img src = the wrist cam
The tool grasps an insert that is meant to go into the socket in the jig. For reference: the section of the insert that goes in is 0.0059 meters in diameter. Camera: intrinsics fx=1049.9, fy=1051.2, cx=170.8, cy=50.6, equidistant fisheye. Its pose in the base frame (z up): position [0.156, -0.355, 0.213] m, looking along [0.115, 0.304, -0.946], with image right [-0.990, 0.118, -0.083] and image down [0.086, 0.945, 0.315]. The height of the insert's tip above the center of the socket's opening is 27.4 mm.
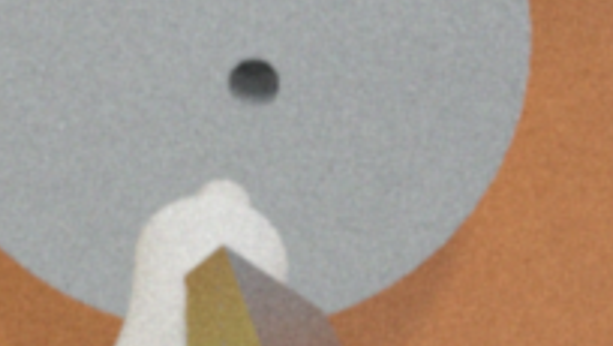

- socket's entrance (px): (253, 83)
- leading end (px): (223, 204)
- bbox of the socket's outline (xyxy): [227, 58, 280, 108]
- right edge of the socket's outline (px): (280, 84)
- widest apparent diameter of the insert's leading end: 56 px
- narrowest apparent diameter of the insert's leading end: 50 px
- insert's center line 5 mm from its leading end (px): (218, 226)
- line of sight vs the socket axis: 20°
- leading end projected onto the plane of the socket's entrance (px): (230, 109)

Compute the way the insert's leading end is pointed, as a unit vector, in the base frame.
[-0.05, 0.01, -1.00]

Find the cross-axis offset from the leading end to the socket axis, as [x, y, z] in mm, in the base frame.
[-3.3, -3.3, 0.0]

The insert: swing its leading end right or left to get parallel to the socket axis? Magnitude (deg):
left, 3°

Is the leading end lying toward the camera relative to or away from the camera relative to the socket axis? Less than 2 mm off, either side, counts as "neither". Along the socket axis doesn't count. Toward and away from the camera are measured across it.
away

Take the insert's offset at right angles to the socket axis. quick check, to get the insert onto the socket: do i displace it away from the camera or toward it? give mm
toward the camera, 4 mm

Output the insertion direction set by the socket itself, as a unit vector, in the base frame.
[0.00, 0.00, -1.00]

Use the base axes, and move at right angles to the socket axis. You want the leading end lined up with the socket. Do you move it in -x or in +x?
-x
